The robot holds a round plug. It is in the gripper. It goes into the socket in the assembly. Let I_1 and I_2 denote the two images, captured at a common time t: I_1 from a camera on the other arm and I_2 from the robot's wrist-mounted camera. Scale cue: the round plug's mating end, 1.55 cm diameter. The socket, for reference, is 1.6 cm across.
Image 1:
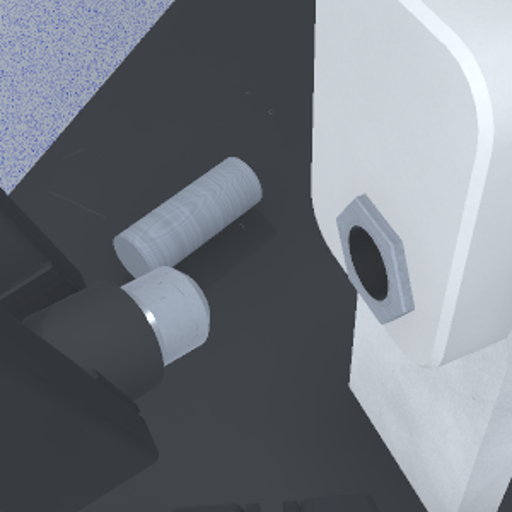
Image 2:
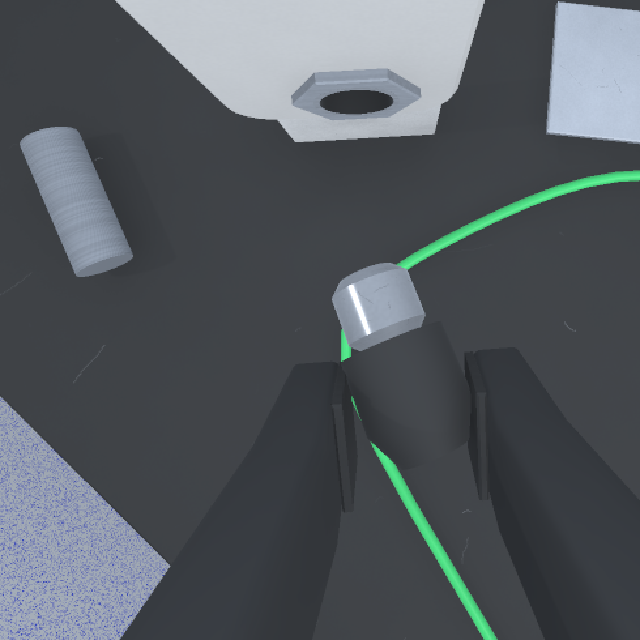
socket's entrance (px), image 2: [356, 102]
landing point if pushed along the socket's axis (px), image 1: [371, 234]
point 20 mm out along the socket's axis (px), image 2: [362, 193]
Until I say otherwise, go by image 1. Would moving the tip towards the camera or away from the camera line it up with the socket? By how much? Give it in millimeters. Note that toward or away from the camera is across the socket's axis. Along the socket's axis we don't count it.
away, 7 mm
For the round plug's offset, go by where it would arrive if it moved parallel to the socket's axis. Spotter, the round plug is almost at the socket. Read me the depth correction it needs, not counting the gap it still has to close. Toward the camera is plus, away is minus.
-7 mm
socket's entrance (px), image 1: [367, 263]
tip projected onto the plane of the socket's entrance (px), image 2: [354, 88]
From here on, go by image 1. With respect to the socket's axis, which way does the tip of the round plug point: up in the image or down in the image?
up
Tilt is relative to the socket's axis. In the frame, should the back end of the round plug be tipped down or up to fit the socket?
up
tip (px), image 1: [190, 300]
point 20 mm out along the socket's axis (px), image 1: [277, 297]
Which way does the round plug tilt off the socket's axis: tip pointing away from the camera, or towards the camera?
away
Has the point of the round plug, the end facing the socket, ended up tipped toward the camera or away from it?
Away from it
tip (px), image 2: [365, 274]
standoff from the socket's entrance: 37 mm
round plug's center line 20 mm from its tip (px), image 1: [96, 351]
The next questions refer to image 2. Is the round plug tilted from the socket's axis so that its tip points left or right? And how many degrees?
left, 17.1°
